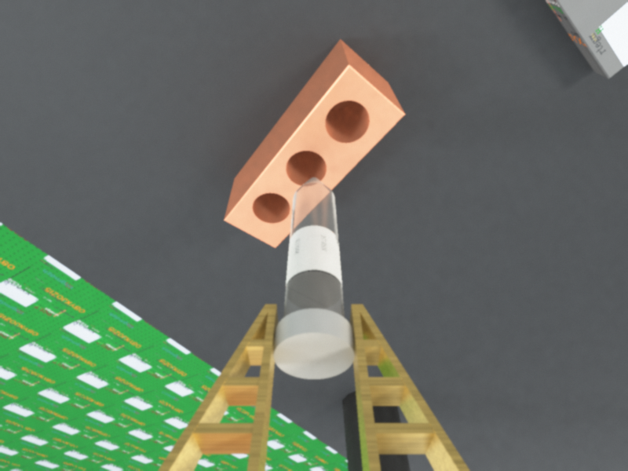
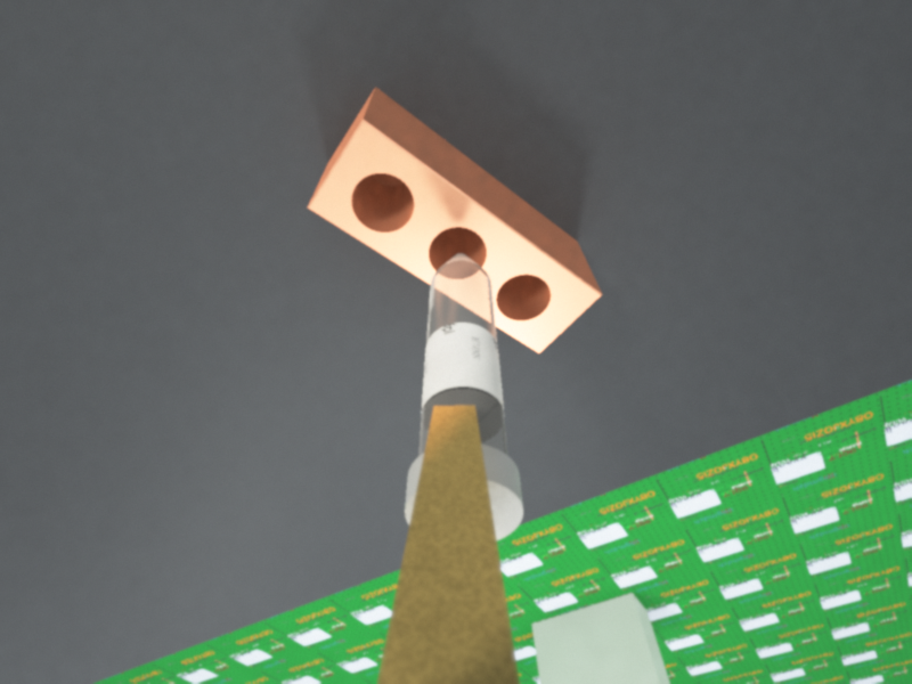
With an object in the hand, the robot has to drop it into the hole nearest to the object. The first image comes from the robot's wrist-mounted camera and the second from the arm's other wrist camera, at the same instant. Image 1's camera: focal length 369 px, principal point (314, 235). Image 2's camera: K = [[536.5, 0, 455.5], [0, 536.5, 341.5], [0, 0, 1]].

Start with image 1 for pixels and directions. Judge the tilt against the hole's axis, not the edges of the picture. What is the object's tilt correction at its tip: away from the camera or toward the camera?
The tip needs 1.9° toward the camera.
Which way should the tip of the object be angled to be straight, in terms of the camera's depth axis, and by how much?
Toward the camera, 1.9°
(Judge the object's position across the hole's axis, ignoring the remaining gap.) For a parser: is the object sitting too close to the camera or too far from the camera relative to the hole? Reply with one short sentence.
It is too far from the camera.
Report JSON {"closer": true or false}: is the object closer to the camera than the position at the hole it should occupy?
{"closer": false}
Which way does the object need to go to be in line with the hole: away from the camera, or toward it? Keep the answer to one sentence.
It needs to go toward the camera.
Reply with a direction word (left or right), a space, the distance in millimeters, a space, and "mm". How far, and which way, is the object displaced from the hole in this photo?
right 3.8 mm
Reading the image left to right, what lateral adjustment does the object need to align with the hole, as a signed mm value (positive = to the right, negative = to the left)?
-3.8 mm
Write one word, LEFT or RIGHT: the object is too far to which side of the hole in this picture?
RIGHT
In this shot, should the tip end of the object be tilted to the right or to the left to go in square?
It should be tilted to the left.
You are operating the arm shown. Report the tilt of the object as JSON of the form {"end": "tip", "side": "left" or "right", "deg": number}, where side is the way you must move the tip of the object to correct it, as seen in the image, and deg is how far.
{"end": "tip", "side": "left", "deg": 1.6}
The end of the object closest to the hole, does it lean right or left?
It leans right.
